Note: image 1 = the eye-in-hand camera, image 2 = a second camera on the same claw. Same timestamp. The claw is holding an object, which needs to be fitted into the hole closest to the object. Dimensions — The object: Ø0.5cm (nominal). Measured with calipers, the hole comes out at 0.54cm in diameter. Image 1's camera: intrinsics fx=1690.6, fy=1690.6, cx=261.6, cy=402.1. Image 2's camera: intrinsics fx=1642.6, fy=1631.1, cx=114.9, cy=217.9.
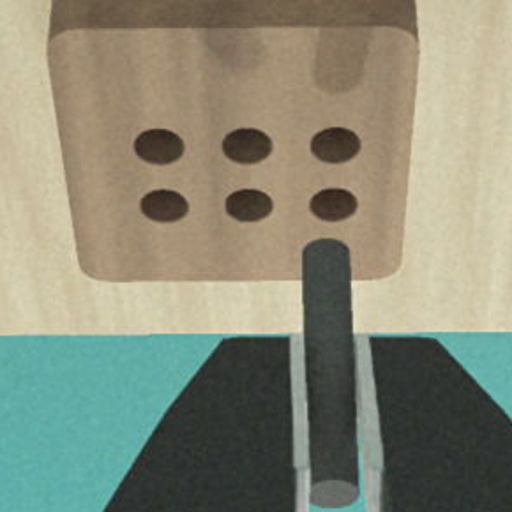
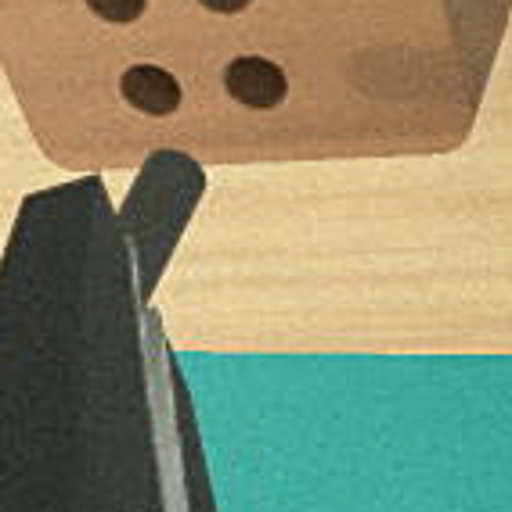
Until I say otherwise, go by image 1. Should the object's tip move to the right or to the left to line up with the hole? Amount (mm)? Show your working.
Tip at (325, 254), hole at (335, 145)
Gap along the axis ≈ 13.4 mm
Pushed straight in, it lands at (323, 158)
Its miss has a component of 12.7 px to the left
Scale that way ≈ 9.34 px/mm
Offset = 12.7 / 9.34 = 1.4 mm
=> 1.4 mm right
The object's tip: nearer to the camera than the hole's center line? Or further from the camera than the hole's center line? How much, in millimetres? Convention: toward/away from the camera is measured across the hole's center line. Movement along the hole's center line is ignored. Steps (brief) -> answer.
Image 1: tip at (325, 254), hole at (335, 145)
Image 2: tip at (175, 174), hole at (255, 83)
Let g be the gap along the axis, d the offset away from image 1's camera, and s the offset to the right in image 1
s ≈ -1.4 mm
In image 1 it looks 11.0 mm out along the axis: 0.72 g + 0.69 d = 11.0
In image 2 it looks -2.4 mm across the axis (right is positive): -0.77 d + 0.64 s = -2.4
Solving: g = 13.4 mm, d = 2.0 mm
=> 2.0 mm further
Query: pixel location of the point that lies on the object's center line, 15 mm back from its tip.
(329, 371)
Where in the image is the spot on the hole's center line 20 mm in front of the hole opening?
(340, 291)
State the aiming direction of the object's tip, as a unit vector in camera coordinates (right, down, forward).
[0.00, -0.82, 0.58]
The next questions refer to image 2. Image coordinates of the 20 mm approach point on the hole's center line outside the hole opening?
(175, 244)
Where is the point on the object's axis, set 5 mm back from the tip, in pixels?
(152, 217)
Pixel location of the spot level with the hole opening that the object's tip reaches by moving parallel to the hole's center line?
(228, 72)
